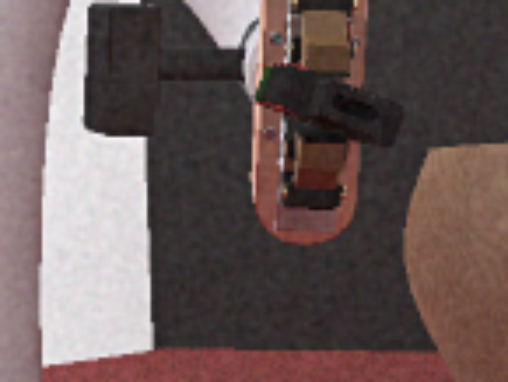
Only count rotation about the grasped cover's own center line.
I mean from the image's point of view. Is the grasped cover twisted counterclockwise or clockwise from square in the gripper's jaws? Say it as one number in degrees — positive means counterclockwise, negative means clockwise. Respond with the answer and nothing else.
-19.0
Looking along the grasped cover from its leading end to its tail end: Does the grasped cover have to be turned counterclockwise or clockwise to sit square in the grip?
counterclockwise
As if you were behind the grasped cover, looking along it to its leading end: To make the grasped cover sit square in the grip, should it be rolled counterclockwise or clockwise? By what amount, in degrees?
19.0° clockwise
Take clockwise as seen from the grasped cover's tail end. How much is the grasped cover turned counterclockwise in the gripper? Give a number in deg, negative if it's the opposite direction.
19.0
